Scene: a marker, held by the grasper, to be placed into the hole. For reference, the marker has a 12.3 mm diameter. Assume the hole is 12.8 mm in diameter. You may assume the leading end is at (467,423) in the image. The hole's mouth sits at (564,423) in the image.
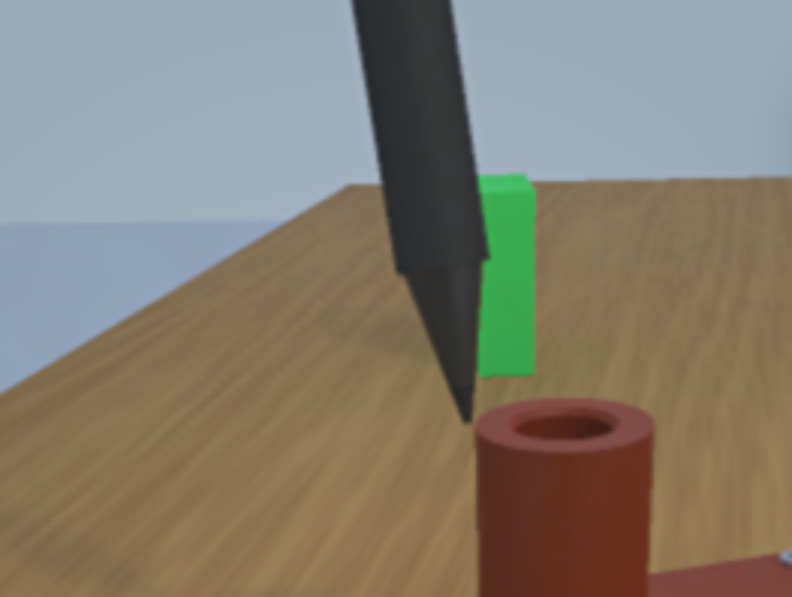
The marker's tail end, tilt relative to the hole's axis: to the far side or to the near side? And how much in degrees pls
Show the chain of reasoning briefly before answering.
If it were straight, the marker would be seen about 72° from end-on
It's seen about 84° from end-on
Its tail end leans 84 - 72 = 12° to the far side, so its leading end points to the near side
Answer: Far side, 12°

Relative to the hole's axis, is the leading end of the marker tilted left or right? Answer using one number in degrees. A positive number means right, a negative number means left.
8
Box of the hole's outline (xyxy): [515, 408, 613, 438]
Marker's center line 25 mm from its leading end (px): (437,228)
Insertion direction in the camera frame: [0.05, 0.91, 0.42]
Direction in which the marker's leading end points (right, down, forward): [0.17, 0.96, 0.21]
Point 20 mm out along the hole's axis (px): (565,267)

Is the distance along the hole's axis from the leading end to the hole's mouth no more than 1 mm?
Yes
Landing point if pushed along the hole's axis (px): (467,425)
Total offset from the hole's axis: 12.5 mm
